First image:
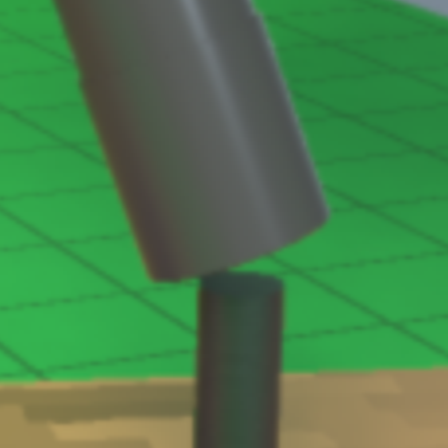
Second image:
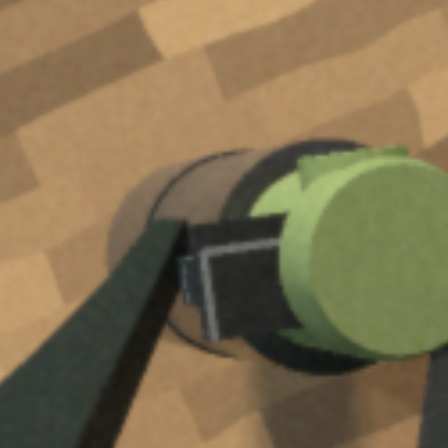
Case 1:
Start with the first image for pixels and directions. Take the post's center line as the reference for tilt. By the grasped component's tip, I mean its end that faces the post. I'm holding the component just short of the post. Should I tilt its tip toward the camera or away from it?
Away from the camera.
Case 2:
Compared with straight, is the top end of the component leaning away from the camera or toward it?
Away
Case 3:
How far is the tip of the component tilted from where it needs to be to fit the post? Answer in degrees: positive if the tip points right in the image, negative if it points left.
+21.2°
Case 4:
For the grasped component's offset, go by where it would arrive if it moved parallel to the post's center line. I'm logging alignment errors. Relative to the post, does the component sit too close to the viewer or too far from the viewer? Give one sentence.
It sits too close to the viewer.
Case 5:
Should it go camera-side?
No.
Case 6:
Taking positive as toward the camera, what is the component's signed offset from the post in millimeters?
+1 mm
